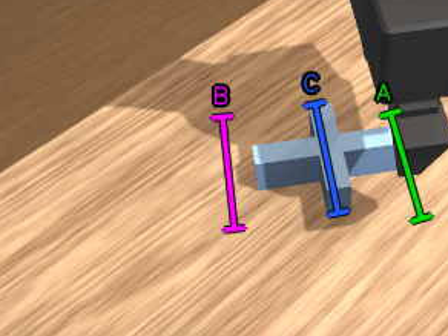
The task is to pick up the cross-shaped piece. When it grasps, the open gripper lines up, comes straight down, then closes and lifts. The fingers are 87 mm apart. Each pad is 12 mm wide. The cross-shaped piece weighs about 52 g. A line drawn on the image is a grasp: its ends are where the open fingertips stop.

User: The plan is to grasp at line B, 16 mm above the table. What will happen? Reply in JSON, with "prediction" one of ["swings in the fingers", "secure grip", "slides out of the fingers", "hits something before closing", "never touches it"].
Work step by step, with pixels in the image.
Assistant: Open fingertips: (222, 117) and (234, 228)
Way in: clear.
Between the pads: nothing. They close 11 mm to the side of it.
Answer: {"prediction": "never touches it"}
